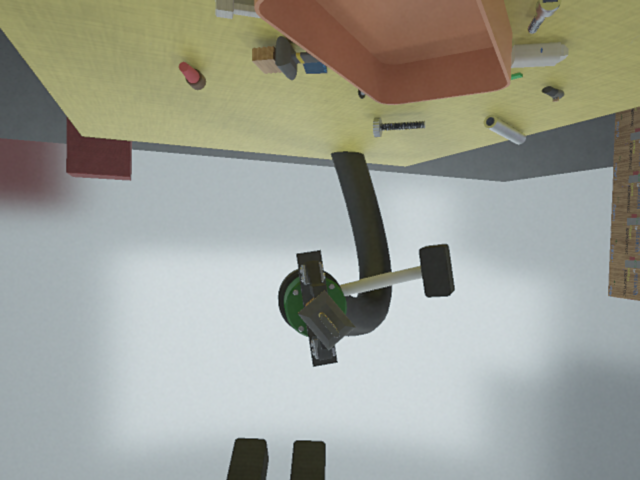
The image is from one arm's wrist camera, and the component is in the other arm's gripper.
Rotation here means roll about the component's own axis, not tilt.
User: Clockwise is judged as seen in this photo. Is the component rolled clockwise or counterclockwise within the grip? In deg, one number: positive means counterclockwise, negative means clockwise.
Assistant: 31
